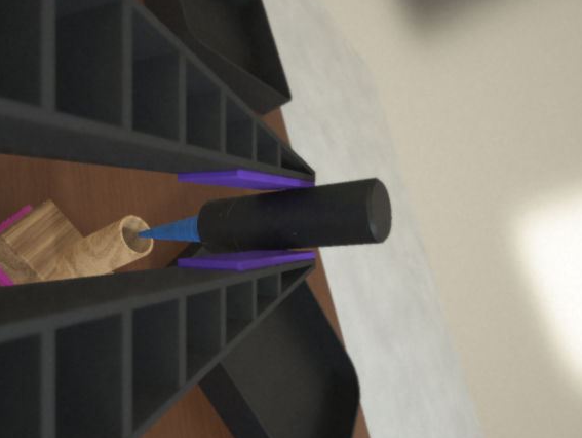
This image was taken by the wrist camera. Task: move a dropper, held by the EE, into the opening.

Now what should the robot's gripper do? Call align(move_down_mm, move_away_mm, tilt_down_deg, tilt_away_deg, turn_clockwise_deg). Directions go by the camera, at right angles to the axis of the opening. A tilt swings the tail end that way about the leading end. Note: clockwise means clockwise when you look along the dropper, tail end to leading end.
align(-0.2, 4.1, -14, 8, 0)

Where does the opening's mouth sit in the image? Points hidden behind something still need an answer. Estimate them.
(136,235)

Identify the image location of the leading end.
(140,234)

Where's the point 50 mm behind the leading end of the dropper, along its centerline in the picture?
(253,223)

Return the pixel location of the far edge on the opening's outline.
(148,230)

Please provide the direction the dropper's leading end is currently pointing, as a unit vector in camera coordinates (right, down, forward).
[-0.86, 0.09, 0.49]

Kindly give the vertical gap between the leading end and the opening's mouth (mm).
5 mm

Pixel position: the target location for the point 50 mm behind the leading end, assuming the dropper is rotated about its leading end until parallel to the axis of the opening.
(249,181)

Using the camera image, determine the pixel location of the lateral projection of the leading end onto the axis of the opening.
(146,230)

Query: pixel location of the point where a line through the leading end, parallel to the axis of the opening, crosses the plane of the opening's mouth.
(130,239)
